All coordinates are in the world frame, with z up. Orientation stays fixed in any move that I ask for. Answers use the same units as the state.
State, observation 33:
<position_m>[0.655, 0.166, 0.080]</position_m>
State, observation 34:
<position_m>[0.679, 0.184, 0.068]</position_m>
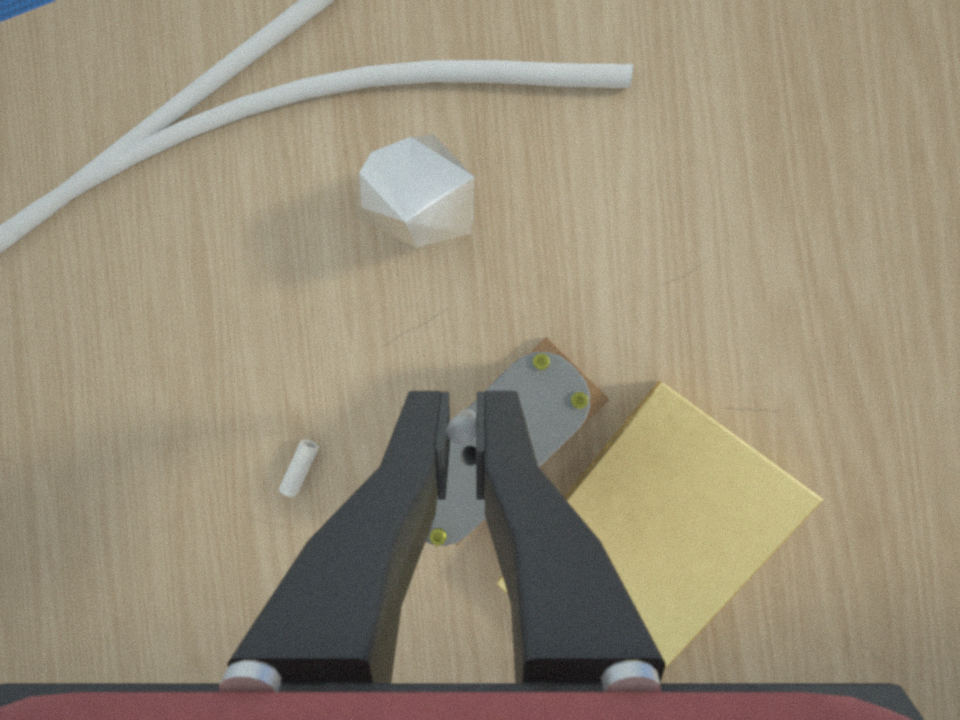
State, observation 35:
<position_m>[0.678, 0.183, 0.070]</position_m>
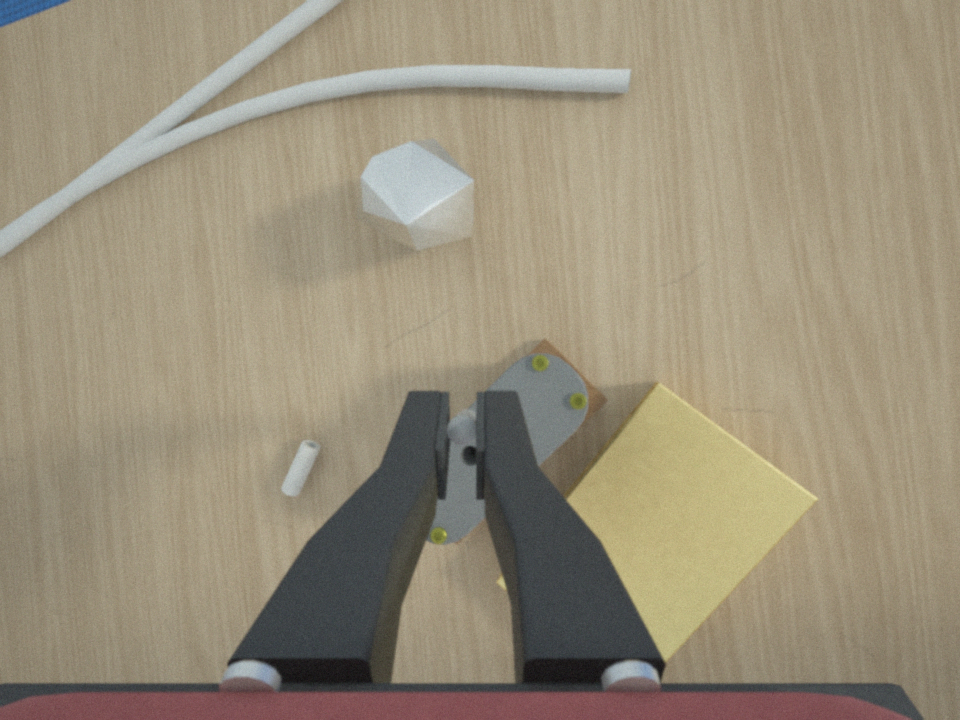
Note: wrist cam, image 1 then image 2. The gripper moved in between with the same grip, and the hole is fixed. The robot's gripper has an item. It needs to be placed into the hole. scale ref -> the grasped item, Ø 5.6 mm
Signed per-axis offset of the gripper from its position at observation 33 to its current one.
[0.023, 0.017, -0.010]
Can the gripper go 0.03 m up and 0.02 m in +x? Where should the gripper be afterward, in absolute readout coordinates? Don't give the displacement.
[0.698, 0.183, 0.100]
